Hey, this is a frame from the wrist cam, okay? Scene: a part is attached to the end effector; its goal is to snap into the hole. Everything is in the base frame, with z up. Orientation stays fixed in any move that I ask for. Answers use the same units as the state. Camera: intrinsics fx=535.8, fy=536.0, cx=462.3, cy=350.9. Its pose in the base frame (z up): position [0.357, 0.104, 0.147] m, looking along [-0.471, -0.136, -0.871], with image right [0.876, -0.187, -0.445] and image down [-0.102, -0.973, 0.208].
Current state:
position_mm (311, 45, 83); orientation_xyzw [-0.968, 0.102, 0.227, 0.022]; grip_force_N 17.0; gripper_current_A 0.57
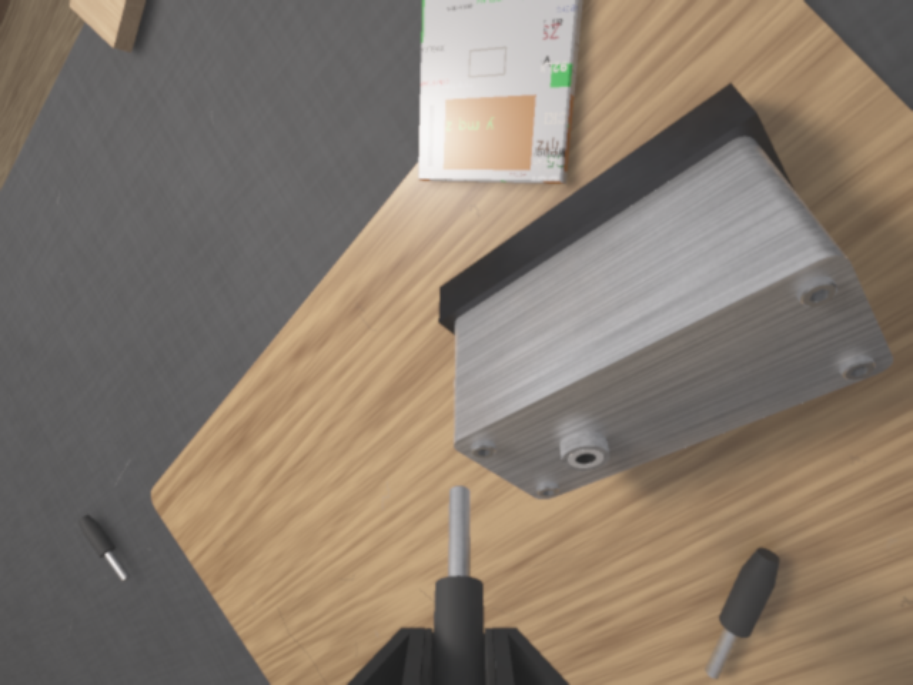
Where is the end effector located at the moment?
(311, 45, 83)

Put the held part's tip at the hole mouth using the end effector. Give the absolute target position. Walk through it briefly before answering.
Now at (311, 45, 83)
Move by (20, -2, -20)
x: 311 + 20 = 331
y: 45 - 2 = 43
z: 83 - 20 = 63
So: (331, 43, 63)
